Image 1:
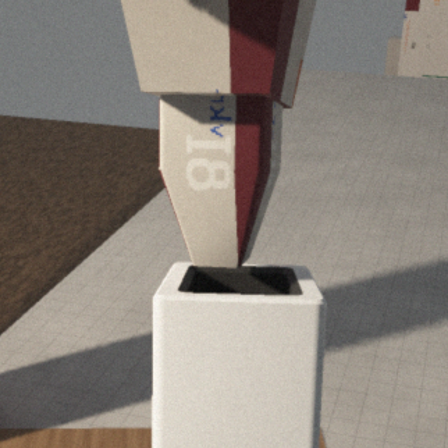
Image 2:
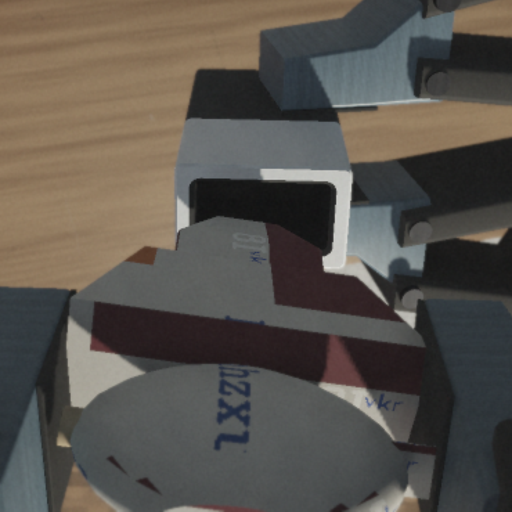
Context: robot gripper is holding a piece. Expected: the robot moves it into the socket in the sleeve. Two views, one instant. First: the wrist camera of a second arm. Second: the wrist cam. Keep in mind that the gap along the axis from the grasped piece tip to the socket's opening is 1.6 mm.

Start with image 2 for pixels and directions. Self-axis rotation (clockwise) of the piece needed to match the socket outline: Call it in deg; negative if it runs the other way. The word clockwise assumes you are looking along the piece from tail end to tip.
-8
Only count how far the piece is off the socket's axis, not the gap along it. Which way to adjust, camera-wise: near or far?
Near.
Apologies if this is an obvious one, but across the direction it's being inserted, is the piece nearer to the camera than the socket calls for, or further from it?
further
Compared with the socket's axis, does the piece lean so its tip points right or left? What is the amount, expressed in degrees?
0°
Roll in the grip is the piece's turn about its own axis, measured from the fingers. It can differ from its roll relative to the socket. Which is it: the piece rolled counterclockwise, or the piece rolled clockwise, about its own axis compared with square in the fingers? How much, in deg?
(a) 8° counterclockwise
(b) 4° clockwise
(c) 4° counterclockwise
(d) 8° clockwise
d
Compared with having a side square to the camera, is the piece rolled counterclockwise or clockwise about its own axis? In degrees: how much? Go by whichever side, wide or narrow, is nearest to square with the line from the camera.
8° clockwise
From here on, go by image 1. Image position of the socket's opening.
[240, 278]
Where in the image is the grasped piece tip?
[222, 261]
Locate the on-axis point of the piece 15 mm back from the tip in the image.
[225, 132]
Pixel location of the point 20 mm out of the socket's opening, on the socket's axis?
[245, 101]
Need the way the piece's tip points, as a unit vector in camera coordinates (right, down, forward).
[-0.03, 0.97, 0.23]
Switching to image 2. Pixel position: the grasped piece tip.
[245, 235]
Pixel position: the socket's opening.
[261, 218]
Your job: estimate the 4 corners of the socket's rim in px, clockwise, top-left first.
[194, 182], [331, 186], [327, 252], [194, 249]
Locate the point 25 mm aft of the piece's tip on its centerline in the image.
[243, 329]
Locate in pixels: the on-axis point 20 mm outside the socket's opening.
[262, 287]
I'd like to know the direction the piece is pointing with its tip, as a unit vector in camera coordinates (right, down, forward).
[0.03, -0.41, 0.91]
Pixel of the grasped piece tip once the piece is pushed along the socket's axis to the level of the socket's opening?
[245, 230]
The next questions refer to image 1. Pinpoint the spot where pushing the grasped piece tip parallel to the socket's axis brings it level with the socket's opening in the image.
[222, 274]
